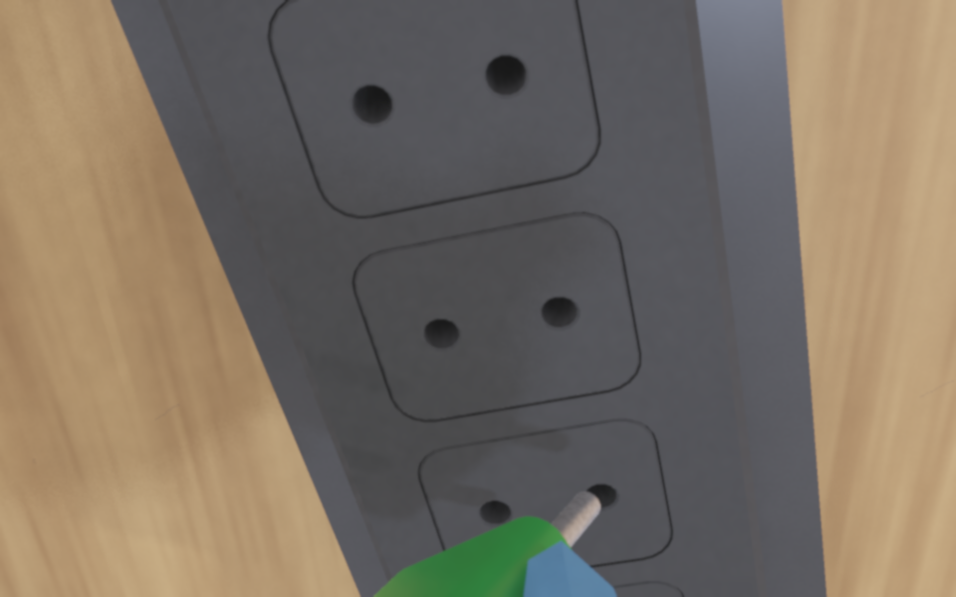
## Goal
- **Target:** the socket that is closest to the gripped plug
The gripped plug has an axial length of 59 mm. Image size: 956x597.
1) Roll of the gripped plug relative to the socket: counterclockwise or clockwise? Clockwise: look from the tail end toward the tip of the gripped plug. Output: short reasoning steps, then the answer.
Across its tip, its midline runs from (537, 510) to (551, 532)
Matched to the socket, that would run from (542, 510) to (546, 533)
So it's rolled about 28° counterclockwise
Answer: Counterclockwise
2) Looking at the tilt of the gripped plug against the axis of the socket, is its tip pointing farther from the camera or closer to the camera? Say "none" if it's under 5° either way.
Farther
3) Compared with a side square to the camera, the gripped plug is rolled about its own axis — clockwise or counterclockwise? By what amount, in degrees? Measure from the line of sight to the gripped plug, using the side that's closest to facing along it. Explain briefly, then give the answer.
Across its tip, its midline runs from (537, 510) to (551, 532)
Square to the camera, that would run from (535, 512) to (554, 530)
So it's rolled about 19° clockwise
Answer: Clockwise, 19°
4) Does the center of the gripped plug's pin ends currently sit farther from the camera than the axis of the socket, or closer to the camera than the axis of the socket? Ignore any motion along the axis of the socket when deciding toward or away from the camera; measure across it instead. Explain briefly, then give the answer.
Tip at (544, 521), socket at (547, 505)
Gap along the axis ≈ 12.0 mm
Pushed straight in, it lands at (542, 472)
Its miss has a component of 33.5 px closer to the camera
Scale that way ≈ 4.33 px/mm
Offset = 33.5 / 4.33 = 7.7 mm
Answer: Closer
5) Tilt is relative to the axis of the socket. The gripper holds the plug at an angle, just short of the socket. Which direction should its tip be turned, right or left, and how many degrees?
Left, 27 degrees
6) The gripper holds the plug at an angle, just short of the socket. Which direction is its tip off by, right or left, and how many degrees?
Right, 27 degrees
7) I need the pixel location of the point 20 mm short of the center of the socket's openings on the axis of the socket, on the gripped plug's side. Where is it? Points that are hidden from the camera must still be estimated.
(551, 593)
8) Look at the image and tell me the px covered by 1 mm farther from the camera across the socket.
4.2
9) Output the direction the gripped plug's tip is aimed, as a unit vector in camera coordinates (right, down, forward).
[0.49, -0.30, 0.82]
